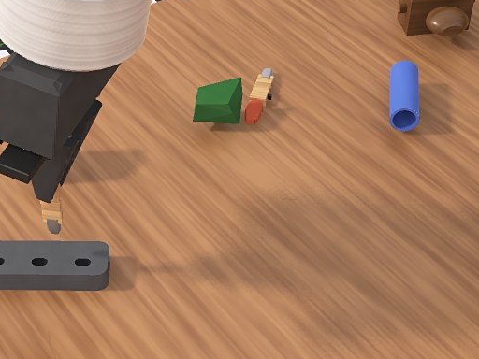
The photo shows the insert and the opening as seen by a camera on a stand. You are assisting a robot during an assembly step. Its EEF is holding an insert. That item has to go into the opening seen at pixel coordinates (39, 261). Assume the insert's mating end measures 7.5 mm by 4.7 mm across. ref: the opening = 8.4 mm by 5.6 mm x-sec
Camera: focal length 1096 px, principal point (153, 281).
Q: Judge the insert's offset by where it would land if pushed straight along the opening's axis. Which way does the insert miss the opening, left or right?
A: right

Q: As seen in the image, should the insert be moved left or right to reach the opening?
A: Left

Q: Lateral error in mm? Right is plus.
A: 10 mm

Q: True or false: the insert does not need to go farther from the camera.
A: True

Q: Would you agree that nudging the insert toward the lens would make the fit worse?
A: No

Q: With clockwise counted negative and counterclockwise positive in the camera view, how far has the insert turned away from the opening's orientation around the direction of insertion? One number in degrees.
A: -10°
